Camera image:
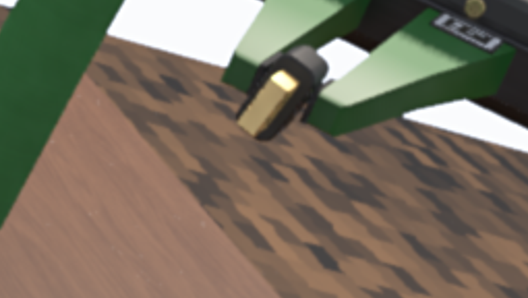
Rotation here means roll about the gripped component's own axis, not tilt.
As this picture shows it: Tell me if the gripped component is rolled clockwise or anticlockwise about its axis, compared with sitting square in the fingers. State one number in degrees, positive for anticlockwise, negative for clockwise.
-12.8
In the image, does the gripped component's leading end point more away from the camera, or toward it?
toward
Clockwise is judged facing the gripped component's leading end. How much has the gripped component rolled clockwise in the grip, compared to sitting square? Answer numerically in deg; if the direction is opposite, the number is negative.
12.8
